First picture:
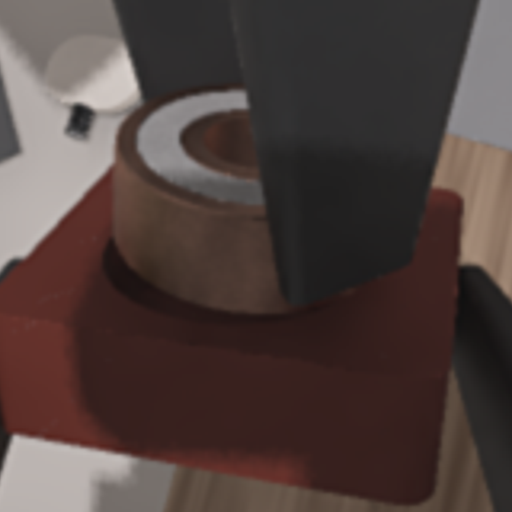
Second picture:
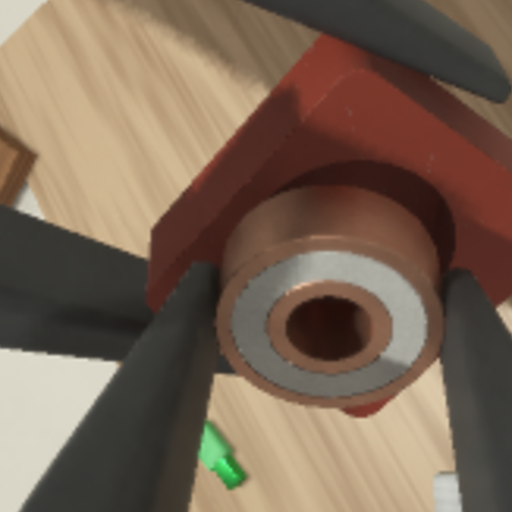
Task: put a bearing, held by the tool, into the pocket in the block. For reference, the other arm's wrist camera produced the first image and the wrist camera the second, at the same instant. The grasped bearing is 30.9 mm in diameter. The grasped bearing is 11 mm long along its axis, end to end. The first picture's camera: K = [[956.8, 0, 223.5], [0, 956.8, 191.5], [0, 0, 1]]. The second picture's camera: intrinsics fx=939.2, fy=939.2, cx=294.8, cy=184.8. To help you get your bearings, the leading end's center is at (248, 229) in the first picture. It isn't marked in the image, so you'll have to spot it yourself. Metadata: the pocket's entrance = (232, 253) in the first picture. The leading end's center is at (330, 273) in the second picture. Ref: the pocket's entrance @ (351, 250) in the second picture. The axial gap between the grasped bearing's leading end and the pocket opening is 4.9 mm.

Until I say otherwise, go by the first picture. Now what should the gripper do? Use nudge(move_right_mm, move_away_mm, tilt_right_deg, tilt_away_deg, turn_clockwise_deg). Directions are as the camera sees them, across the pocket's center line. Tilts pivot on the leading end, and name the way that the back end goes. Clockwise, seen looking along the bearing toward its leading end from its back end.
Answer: nudge(-1.8, 3.2, -4, 6, 0)
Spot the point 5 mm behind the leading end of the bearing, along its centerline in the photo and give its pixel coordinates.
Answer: (251, 192)
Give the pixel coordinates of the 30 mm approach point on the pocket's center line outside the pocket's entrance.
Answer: (234, 7)
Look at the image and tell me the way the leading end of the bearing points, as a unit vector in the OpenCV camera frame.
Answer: [-0.07, 0.86, 0.51]
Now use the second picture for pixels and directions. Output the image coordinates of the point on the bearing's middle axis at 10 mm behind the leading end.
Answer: (329, 321)
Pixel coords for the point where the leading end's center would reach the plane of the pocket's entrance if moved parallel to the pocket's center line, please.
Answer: (326, 252)
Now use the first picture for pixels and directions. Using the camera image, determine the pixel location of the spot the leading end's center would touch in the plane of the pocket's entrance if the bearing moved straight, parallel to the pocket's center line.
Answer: (247, 267)
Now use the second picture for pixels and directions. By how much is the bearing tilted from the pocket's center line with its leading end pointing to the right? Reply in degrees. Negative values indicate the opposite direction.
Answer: +7
